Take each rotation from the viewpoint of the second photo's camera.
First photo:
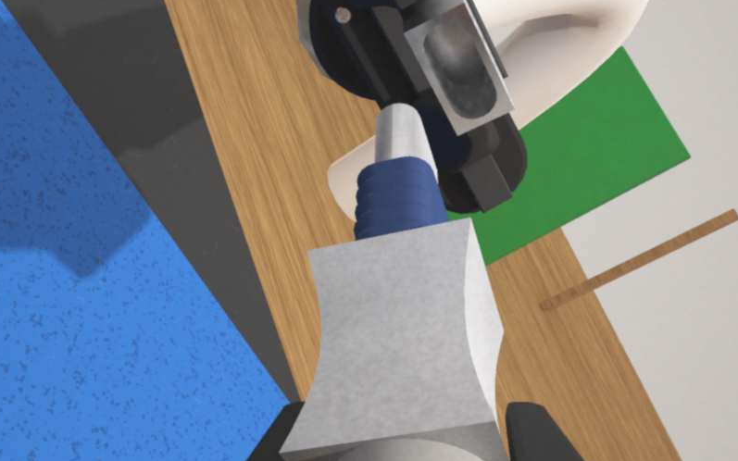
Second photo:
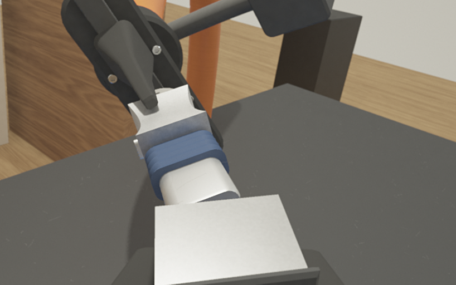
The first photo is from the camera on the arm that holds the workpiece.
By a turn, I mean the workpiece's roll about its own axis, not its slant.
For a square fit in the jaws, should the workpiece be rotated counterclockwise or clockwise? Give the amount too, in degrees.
16° counterclockwise
